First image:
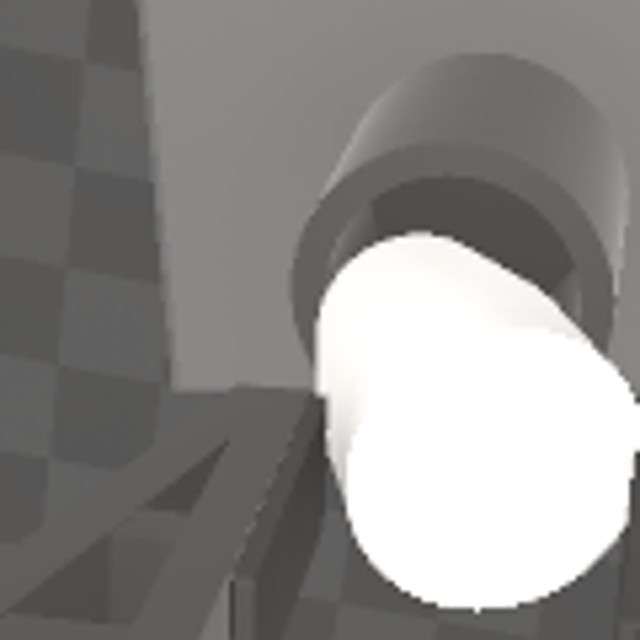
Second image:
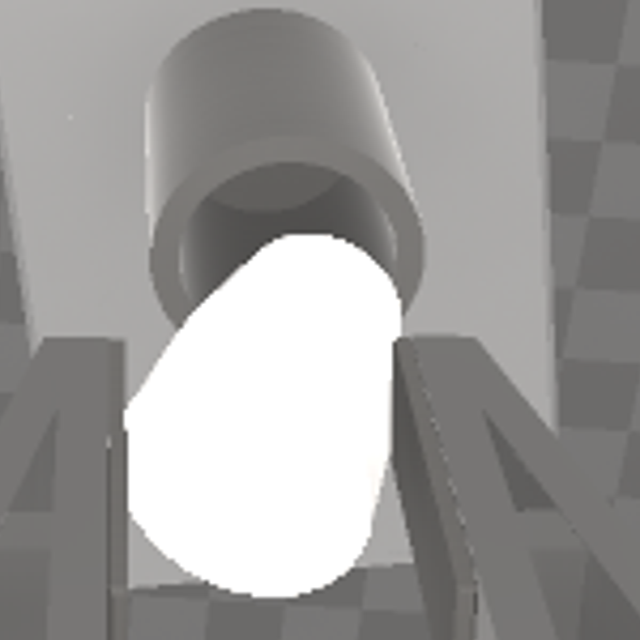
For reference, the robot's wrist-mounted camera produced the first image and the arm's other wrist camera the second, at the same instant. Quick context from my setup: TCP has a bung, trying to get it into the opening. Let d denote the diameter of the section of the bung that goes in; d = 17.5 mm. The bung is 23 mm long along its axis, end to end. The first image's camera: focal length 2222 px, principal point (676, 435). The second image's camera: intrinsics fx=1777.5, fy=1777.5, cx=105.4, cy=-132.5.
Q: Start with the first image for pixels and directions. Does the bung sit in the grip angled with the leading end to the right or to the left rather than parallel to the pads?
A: left
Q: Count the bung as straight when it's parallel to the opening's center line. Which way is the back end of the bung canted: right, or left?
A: It's canted right.
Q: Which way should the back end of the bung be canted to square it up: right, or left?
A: It should be canted left.
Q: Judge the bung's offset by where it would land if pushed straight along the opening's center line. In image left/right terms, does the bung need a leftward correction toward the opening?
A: No
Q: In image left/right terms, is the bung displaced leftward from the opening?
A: Yes
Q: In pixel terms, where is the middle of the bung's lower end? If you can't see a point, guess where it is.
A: (413, 325)
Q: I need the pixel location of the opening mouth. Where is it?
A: (452, 300)
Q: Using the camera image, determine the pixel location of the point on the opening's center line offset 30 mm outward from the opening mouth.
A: (397, 474)
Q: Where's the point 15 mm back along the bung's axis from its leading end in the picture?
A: (466, 415)
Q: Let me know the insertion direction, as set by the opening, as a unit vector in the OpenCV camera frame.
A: [0.02, -0.40, 0.92]
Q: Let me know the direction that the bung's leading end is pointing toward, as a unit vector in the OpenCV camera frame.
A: [-0.32, -0.42, 0.85]
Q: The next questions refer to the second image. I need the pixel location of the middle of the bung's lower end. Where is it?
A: (320, 306)
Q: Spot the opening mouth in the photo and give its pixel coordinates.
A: (287, 258)
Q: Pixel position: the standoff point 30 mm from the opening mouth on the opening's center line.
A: (327, 495)
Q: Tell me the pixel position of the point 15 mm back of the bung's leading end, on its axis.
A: (271, 414)
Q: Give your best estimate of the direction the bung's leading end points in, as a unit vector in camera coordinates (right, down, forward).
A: [0.35, -0.31, 0.89]
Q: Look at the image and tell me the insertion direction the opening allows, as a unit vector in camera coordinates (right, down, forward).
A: [0.00, -0.33, 0.94]
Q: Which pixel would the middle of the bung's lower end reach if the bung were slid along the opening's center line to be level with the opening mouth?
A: (311, 261)
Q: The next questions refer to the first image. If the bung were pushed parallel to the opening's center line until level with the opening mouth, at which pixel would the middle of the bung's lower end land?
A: (424, 292)
